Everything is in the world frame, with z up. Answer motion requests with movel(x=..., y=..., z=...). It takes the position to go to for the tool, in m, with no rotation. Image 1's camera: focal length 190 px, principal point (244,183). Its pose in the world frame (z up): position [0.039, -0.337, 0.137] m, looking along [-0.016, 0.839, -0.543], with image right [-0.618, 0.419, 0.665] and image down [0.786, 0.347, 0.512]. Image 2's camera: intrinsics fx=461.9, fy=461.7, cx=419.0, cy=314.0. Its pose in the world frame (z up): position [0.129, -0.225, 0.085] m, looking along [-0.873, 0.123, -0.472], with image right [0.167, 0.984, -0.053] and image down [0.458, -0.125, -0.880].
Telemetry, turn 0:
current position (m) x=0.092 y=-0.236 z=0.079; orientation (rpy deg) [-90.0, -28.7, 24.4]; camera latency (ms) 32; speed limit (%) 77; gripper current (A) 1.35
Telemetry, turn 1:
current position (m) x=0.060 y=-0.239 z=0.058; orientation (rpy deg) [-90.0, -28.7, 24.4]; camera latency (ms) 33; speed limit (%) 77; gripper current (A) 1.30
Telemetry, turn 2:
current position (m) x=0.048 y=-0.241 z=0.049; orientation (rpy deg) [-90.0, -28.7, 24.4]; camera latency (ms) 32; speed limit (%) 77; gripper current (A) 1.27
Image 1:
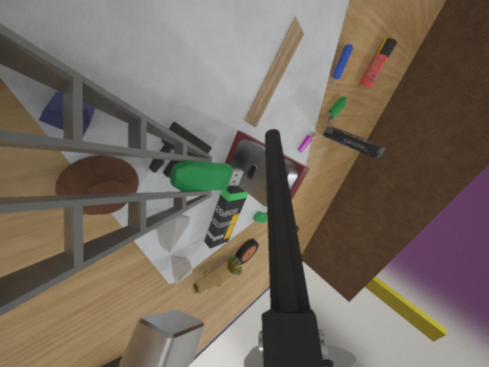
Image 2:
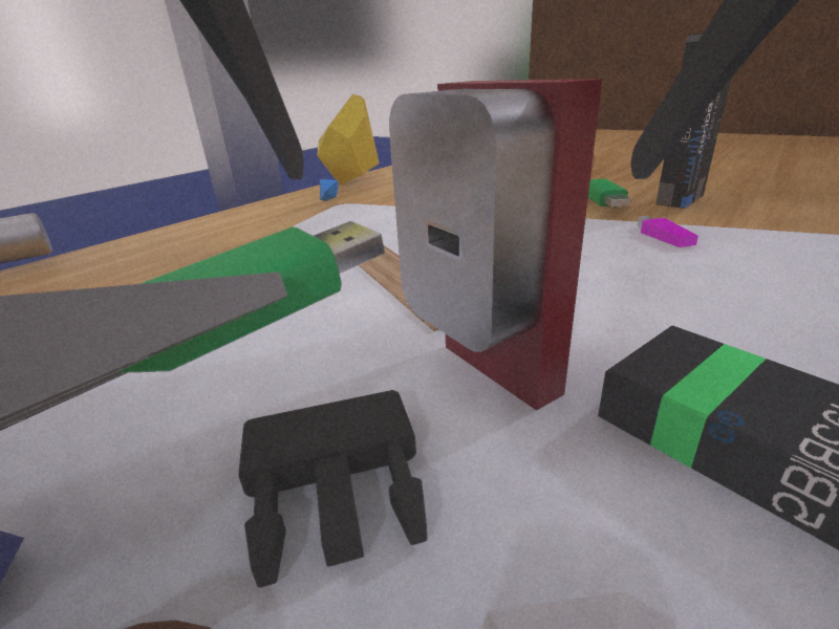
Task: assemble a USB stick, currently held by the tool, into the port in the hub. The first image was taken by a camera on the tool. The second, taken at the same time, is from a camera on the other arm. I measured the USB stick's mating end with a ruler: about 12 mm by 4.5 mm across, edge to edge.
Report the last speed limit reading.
77%

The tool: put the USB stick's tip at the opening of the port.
movel(x=0.038, y=-0.223, z=0.043)

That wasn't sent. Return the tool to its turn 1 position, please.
movel(x=0.060, y=-0.239, z=0.058)
